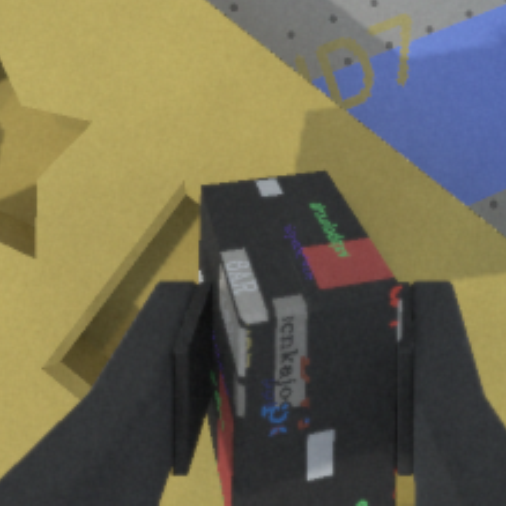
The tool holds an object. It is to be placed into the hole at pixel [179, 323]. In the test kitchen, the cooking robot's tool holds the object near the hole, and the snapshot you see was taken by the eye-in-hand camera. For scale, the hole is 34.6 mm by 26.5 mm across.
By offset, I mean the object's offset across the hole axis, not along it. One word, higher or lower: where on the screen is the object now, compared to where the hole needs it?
higher
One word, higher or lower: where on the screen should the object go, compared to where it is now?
lower
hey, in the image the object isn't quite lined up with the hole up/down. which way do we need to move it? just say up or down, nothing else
down
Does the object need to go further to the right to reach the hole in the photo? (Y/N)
N
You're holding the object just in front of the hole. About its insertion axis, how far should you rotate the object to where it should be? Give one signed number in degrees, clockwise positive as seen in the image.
+38.9°
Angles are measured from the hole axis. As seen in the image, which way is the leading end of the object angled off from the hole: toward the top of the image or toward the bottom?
top
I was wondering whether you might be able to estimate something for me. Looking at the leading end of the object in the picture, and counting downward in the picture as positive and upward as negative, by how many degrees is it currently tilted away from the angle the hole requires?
-14.4°
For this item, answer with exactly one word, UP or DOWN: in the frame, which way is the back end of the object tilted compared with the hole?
DOWN
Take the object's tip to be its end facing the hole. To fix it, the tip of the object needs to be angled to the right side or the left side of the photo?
It needs to be angled to the right side.
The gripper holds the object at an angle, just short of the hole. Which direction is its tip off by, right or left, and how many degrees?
Left, 11.7 degrees
